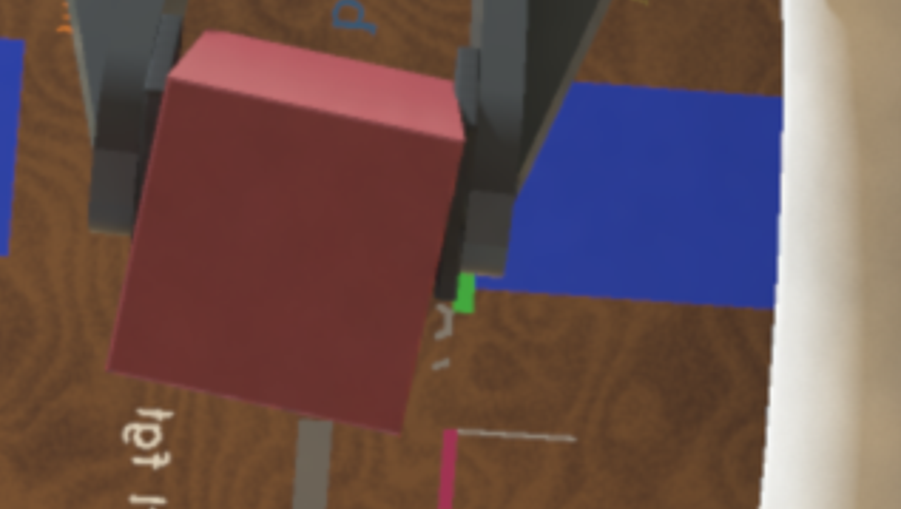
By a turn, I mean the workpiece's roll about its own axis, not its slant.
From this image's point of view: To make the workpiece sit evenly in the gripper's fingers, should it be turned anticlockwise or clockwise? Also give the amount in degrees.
6° anticlockwise

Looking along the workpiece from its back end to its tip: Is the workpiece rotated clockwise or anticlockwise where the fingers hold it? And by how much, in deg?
6° anticlockwise

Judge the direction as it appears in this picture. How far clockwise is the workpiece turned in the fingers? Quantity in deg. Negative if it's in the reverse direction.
6
